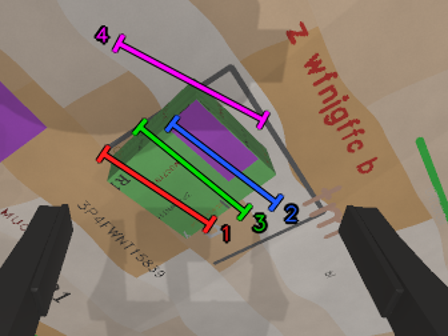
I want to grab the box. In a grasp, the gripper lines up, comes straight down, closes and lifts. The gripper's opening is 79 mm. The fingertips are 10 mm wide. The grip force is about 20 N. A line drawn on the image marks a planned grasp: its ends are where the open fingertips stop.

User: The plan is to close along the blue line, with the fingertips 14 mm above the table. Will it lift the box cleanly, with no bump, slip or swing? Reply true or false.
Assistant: false
